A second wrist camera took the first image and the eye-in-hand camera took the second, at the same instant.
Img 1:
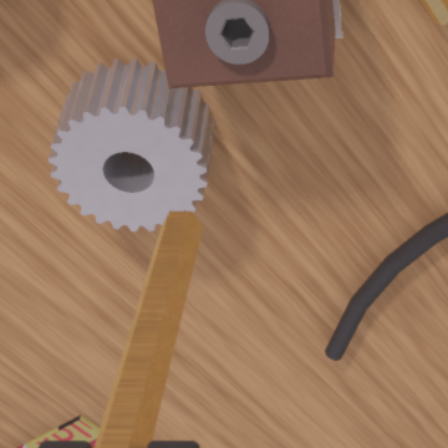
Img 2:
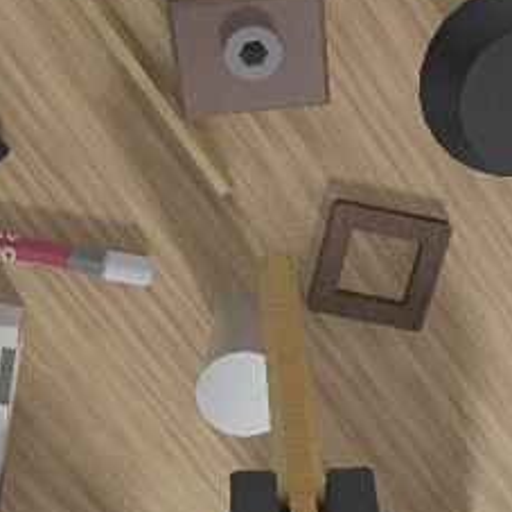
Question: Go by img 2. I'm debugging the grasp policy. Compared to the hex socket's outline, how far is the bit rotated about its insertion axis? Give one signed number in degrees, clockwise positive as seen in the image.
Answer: 4.2°

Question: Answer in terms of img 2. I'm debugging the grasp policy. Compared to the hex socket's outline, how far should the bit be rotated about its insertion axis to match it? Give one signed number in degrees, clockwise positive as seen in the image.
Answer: -4.2°
